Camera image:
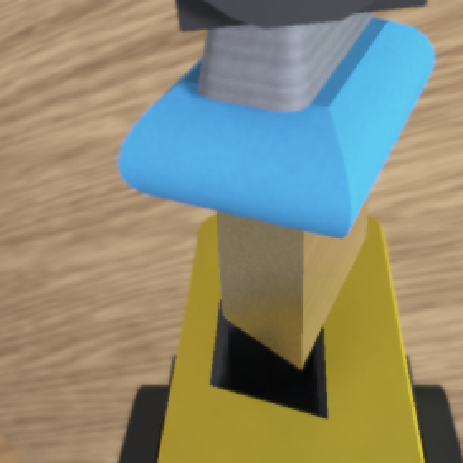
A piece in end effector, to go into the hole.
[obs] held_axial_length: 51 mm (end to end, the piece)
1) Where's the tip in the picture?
[291, 291]

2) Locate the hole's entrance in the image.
[269, 339]

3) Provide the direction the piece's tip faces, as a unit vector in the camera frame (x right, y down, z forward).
[0.00, 0.82, 0.57]

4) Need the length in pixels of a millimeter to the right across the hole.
7.5

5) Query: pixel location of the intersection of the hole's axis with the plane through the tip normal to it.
[268, 284]

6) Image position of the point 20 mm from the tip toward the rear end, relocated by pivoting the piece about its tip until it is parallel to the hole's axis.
[291, 149]

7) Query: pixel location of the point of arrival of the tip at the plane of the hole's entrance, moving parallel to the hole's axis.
[291, 346]

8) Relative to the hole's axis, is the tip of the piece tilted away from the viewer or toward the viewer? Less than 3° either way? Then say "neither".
away

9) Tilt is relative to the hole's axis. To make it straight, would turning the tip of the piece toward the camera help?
Yes

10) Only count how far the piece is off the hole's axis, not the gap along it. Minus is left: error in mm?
2.9 mm

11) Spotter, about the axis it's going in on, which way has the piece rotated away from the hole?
Clockwise

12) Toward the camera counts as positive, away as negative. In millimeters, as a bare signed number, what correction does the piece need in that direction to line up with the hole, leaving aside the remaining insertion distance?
-1.5

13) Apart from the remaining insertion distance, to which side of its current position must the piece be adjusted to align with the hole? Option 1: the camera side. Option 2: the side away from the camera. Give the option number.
2
